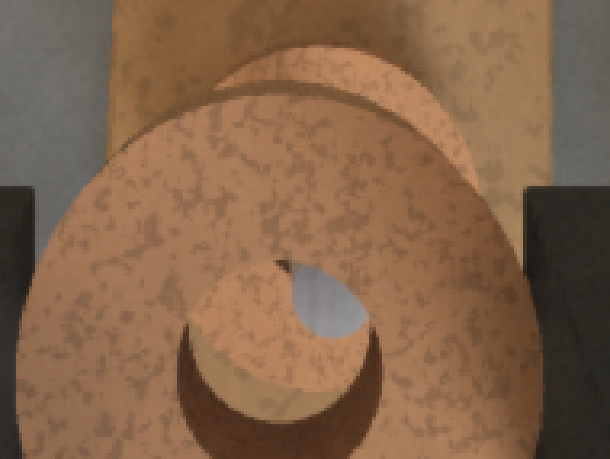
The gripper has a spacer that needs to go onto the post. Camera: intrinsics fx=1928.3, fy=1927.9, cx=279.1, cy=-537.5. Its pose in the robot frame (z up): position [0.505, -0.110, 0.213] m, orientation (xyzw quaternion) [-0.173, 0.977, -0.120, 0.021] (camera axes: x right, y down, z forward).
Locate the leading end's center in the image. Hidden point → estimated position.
(279, 322)

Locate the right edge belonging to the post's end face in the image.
(373, 293)

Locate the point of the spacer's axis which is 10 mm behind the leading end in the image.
(279, 351)

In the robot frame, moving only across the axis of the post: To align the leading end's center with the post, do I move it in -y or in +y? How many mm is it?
1 mm -y

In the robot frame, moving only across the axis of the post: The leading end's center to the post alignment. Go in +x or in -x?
-x

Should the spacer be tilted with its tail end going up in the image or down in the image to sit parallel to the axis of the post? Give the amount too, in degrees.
1° down

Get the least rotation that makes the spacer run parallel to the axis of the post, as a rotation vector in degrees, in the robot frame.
[-1, 0, 0]

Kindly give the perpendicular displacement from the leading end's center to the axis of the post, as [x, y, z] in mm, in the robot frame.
[-3.9, -0.8, 0.0]

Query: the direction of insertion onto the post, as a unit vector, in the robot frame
[0.00, 0.00, -1.00]

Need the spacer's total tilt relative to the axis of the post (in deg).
1
